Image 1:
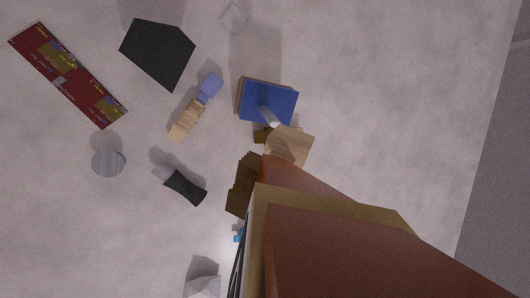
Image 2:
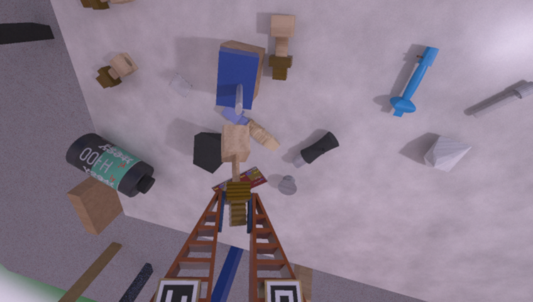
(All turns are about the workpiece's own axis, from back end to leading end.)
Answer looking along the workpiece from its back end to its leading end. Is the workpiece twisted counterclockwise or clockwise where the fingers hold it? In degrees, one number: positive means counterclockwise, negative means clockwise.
-2

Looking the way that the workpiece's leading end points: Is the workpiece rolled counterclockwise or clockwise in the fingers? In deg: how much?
clockwise, 2 deg

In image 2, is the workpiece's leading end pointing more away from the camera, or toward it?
away
